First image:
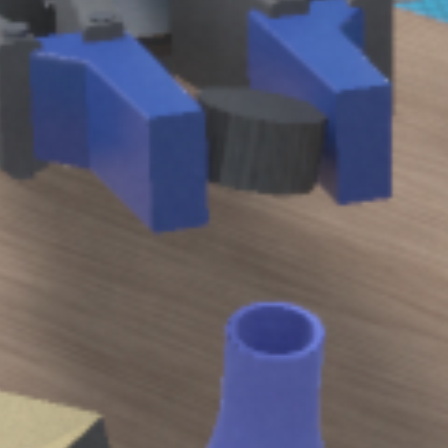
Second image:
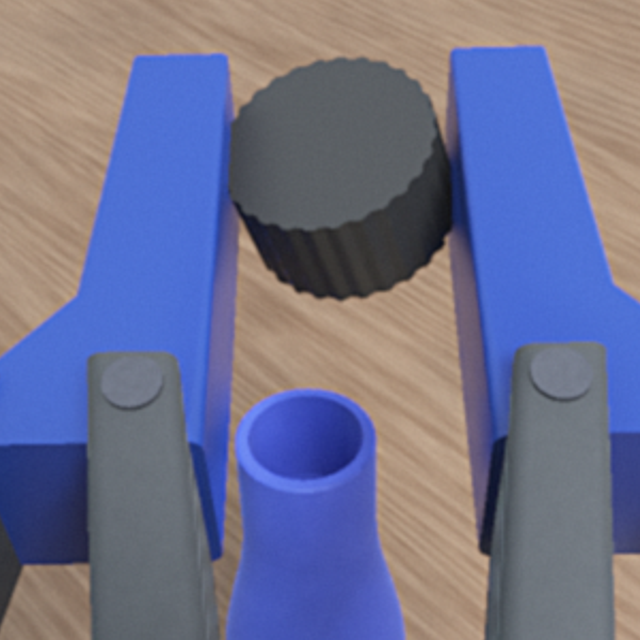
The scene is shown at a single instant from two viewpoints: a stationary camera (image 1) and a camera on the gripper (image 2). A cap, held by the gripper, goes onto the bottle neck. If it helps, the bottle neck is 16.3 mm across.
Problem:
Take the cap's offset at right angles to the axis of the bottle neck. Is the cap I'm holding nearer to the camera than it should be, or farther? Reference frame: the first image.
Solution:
It's nearer than it should be.

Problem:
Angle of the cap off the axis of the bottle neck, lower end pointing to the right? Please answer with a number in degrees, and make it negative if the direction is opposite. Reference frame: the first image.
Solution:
-6.3

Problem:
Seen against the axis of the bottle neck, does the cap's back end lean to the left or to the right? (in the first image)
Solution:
Right

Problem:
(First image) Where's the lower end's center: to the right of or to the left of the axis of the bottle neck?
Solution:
Left

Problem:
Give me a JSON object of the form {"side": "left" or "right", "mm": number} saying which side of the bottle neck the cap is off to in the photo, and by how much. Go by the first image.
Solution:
{"side": "left", "mm": 6}

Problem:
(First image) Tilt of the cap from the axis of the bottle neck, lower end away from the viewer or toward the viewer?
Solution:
Toward

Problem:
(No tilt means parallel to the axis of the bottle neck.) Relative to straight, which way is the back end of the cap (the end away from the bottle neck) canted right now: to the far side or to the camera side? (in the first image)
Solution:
Far side
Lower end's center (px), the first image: (250, 175)
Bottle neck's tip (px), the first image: (275, 330)
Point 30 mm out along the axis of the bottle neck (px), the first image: (286, 180)
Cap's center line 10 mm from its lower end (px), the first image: (261, 115)
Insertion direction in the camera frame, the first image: [0.00, 0.82, 0.57]
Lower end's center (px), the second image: (354, 212)
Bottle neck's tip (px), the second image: (305, 436)
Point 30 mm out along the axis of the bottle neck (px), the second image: (295, 227)
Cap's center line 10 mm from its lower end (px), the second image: (330, 150)
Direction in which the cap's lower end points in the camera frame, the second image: [0.25, 0.61, 0.75]
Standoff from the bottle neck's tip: 32 mm
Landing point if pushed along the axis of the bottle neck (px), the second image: (358, 436)
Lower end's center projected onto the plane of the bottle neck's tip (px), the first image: (240, 334)
